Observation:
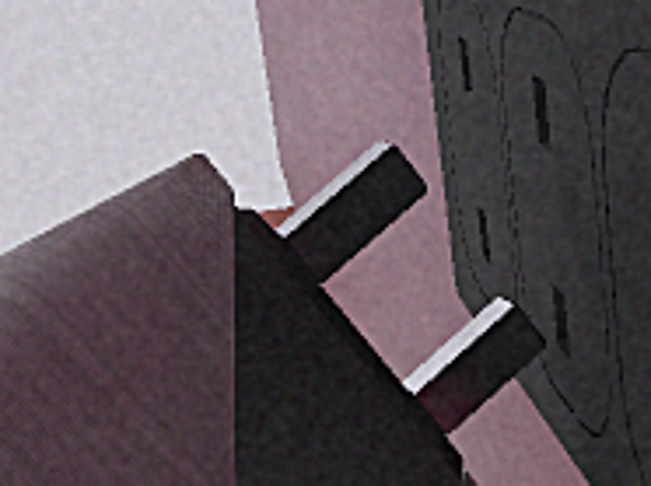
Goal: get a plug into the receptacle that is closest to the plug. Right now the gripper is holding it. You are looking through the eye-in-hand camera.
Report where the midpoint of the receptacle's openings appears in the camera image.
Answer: (551, 219)
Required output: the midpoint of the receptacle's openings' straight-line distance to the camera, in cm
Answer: 13.6 cm
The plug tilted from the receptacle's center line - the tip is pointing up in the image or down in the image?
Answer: up
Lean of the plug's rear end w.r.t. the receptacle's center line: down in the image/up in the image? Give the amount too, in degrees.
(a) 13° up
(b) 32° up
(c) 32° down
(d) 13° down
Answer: c
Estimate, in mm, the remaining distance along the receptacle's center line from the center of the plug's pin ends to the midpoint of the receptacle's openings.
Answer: 8.0 mm
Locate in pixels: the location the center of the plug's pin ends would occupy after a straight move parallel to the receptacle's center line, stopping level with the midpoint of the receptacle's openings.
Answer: (543, 230)
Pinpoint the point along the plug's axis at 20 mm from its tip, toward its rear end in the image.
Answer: (323, 370)
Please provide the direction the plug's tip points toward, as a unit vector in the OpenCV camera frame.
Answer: [0.75, -0.65, 0.10]
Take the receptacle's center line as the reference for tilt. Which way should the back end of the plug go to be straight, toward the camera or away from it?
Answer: Away from the camera, by 3°.
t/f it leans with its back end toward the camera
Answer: true
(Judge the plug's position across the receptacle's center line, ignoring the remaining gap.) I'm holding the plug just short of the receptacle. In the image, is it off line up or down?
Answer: down
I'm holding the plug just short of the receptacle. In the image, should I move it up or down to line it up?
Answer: up
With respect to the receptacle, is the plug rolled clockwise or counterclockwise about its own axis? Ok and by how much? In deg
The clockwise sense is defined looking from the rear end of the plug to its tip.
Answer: 0°
